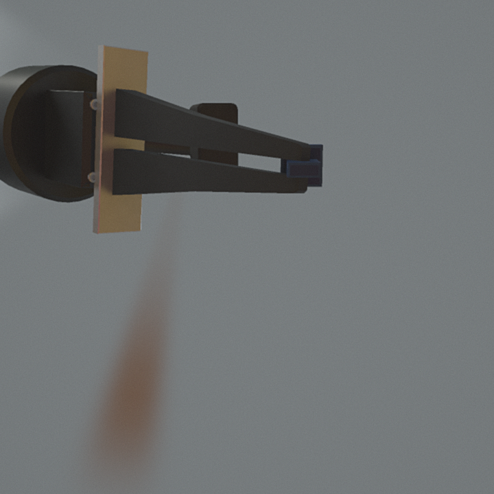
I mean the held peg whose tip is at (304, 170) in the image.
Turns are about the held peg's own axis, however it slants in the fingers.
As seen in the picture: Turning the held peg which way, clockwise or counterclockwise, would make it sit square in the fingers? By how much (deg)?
4° clockwise
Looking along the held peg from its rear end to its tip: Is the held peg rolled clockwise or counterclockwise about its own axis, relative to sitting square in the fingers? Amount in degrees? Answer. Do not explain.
4° clockwise
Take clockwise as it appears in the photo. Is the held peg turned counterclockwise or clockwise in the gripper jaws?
Counterclockwise
